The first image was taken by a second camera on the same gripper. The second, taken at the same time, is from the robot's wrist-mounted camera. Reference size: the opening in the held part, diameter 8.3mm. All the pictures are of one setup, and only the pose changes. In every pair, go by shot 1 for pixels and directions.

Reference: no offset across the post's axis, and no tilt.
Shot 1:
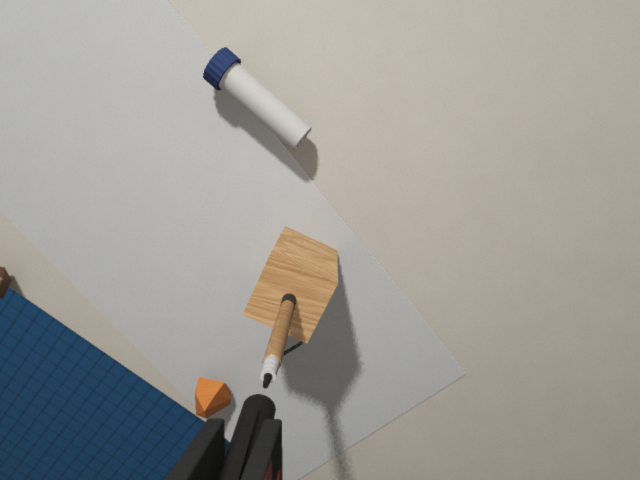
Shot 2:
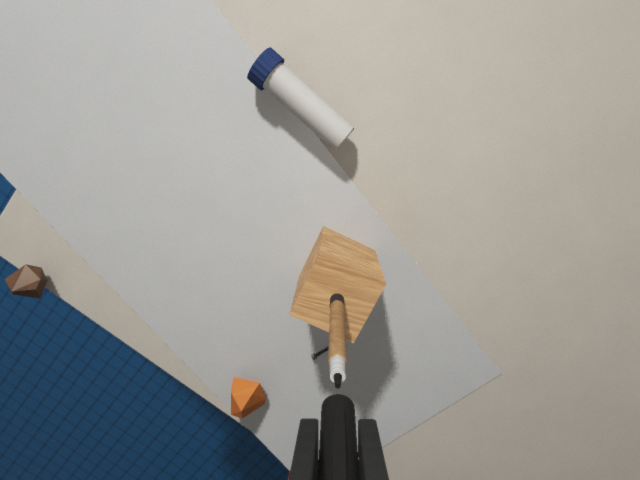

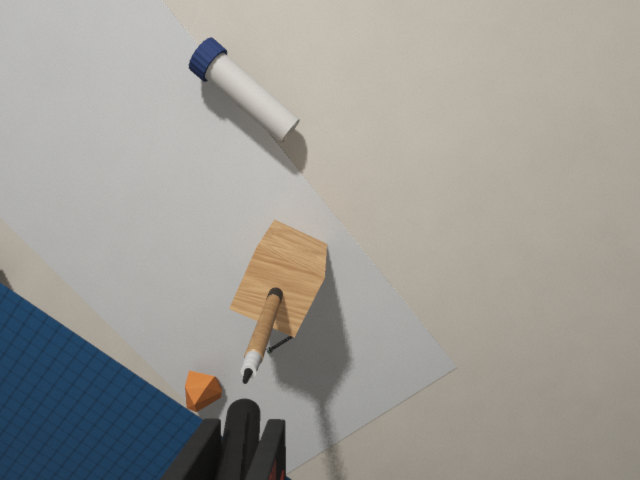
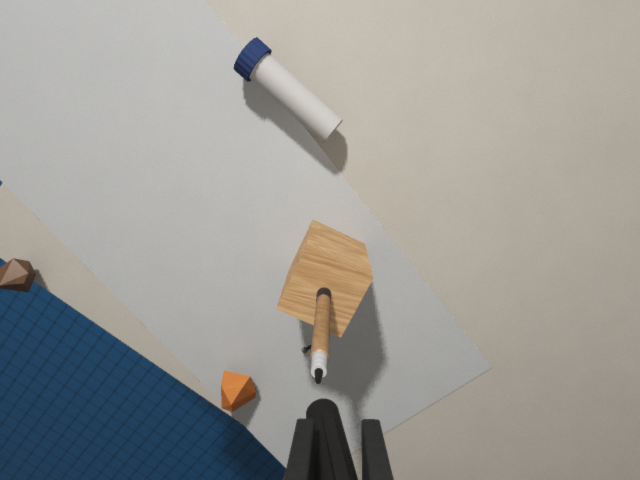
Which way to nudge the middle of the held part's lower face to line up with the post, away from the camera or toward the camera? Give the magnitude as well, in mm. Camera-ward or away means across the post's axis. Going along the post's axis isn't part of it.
Toward, 3.6 mm

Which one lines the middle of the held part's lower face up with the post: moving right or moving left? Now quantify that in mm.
Left, 3.4 mm

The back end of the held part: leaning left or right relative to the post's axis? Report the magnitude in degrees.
Right, 6.6 degrees

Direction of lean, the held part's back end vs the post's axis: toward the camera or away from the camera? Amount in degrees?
Toward, 8.5 degrees

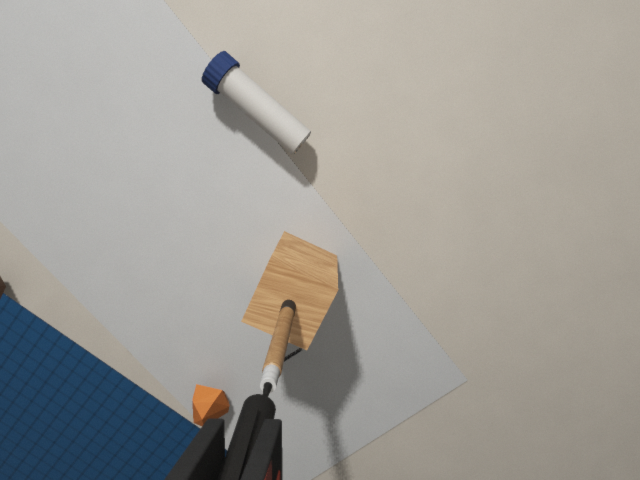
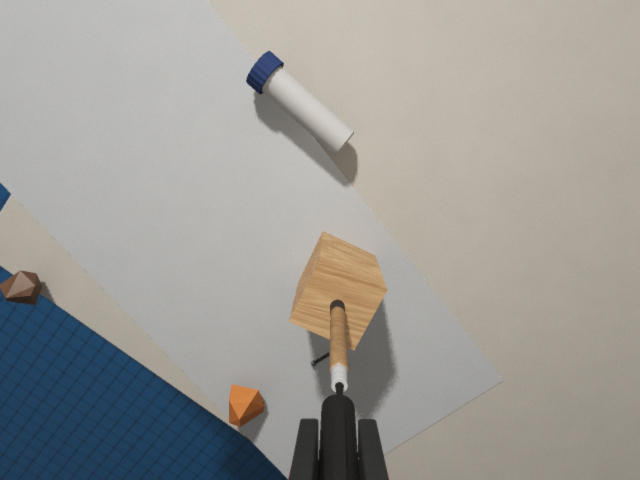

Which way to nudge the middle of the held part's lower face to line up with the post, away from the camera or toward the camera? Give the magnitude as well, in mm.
Away, 0.8 mm

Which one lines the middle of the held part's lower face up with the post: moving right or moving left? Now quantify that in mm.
Right, 1.0 mm

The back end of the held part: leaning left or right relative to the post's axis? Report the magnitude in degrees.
Left, 0.2 degrees

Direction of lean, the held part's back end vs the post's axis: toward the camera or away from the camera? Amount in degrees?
Away, 0.7 degrees

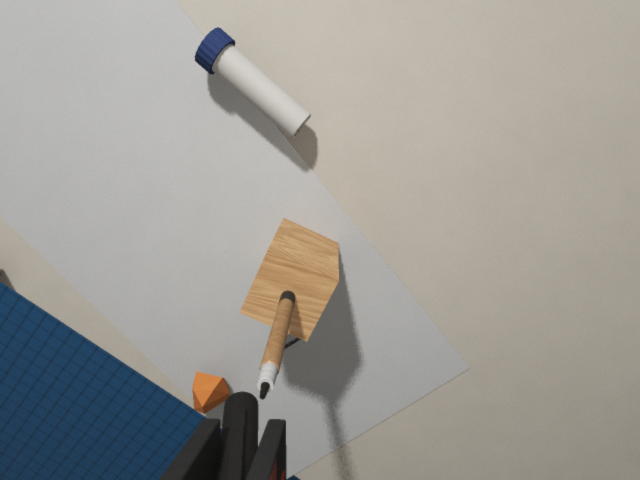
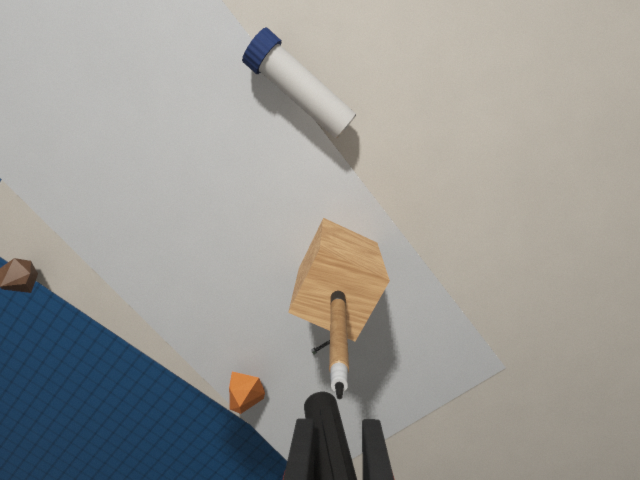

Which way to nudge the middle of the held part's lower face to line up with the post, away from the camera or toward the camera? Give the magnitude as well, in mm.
Toward, 2.4 mm

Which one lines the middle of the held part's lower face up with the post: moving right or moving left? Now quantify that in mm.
Right, 6.7 mm

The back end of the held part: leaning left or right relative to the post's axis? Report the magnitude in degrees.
Right, 10.2 degrees
